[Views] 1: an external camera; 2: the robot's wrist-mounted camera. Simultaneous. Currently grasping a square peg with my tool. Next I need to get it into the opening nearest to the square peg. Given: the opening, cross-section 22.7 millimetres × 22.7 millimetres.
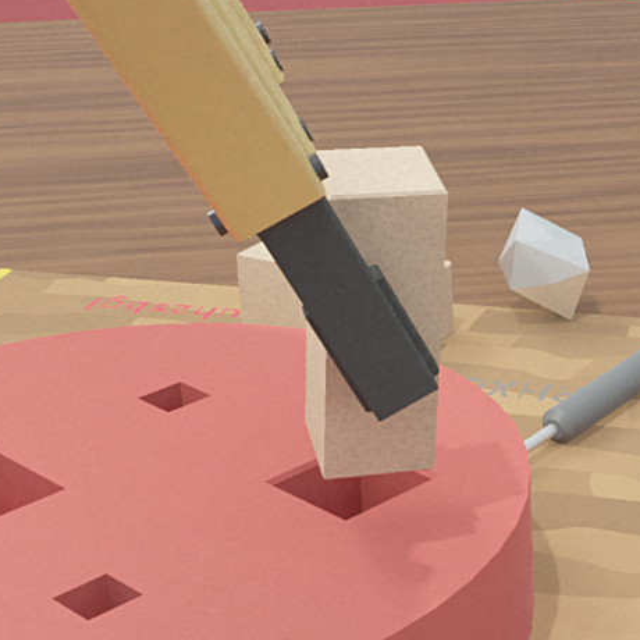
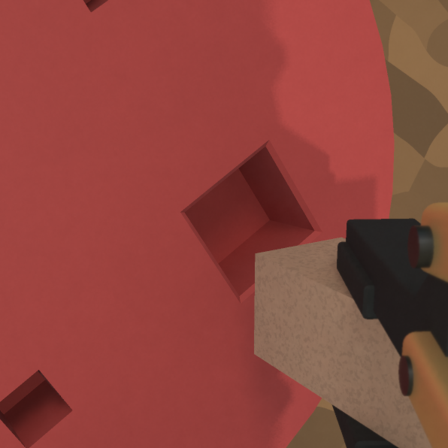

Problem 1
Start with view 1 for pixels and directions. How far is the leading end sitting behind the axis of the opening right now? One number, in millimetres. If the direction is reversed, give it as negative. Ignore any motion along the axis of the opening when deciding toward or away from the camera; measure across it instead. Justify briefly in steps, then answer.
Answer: View 1: leading end at [369, 446], opening at [352, 478]
View 2: leading end at [296, 294], opening at [254, 222]
Let g be the gap along the axis, d the offset away from view 1's camera, and s the offset to the right in view 1
s ≈ 3.6 mm
In view 1 it looks 5.7 mm out along the axis: 0.89 g + 0.46 d = 5.7
In view 2 it looks 11.8 mm across the axis (down is positive): -0.98 d - 0.19 s = 11.8
Solving: g = 13.0 mm, d = -12.7 mm
Final answer: -12.7
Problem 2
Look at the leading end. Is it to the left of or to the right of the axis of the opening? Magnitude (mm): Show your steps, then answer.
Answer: Leading end at [369, 446], opening at [352, 478]
Gap along the axis ≈ 12.9 mm
Pushed straight in, it lands at [372, 507]
Its miss has a component of 18.4 px to the right
Scale that way ≈ 5.18 px/mm
Offset = 18.4 / 5.18 = 3.6 mm
Final answer: 3.6 mm right
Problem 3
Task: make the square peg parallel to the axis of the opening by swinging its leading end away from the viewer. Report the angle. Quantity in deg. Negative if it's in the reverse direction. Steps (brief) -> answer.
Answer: If it were straight, the square peg would be seen about 64° from end-on
It's seen about 58° from end-on
Its tail end leans 64 - 58 = 6° toward the viewer, so its leading end points away from the viewer
Final answer: -6
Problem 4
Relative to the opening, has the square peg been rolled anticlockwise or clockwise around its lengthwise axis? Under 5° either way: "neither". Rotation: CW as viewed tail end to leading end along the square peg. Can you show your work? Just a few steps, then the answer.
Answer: Across its leading end, its midline runs from [317, 451] to [419, 442]
Matched to the opening, that would run from [329, 464] to [407, 429]
So it's rolled about 31° clockwise
Final answer: clockwise
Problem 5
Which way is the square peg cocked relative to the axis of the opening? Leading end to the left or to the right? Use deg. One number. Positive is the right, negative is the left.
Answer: -4
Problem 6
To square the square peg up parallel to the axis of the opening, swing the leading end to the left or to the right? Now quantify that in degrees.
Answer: 4° right
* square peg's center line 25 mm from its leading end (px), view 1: [372, 330]
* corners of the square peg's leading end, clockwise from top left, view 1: [308, 425], [409, 416], [431, 469], [326, 479]
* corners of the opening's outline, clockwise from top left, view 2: [186, 213], [268, 146], [317, 231], [241, 297]
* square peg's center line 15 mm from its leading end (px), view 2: [344, 318]
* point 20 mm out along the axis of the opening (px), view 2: [307, 236]
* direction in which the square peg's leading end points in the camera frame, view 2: [-0.50, -0.27, 0.82]
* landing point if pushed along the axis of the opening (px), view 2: [263, 281]
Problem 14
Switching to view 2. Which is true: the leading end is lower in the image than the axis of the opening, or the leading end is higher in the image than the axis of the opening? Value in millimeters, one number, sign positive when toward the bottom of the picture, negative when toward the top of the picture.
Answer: 11.4
